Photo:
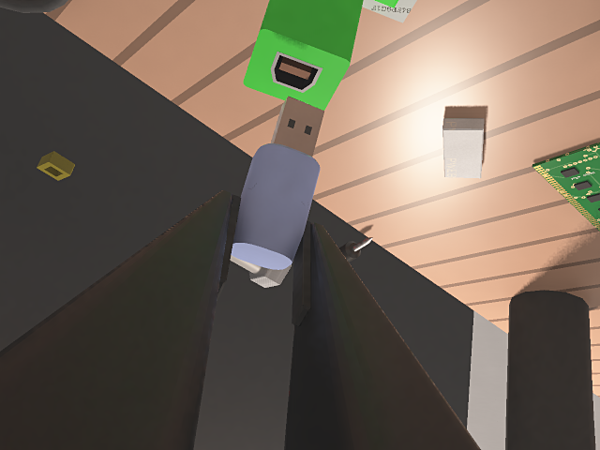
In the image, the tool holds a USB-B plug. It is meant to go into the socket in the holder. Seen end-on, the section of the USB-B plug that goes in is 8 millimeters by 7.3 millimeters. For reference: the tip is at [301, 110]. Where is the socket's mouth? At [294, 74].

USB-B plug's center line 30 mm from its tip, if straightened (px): [268, 238]
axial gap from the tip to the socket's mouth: 7 mm
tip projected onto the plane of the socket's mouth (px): [307, 83]

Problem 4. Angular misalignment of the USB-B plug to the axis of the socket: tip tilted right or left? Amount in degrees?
right, 1.4°

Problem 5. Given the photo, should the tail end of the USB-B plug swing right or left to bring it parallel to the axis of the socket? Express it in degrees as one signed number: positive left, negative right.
-1.4
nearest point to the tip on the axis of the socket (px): [286, 101]

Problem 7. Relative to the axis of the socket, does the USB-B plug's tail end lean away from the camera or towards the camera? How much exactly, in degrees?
away, 7.5°

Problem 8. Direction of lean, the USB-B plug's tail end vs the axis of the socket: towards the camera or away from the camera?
away
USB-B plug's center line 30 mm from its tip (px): [262, 245]

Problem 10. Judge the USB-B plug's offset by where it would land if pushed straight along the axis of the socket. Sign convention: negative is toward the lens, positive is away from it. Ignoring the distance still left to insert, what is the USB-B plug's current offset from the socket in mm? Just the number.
2

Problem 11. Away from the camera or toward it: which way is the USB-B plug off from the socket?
away

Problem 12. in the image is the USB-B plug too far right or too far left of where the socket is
too far right

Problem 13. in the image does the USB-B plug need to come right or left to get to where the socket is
left
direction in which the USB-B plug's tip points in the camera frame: [0.24, -0.91, 0.35]
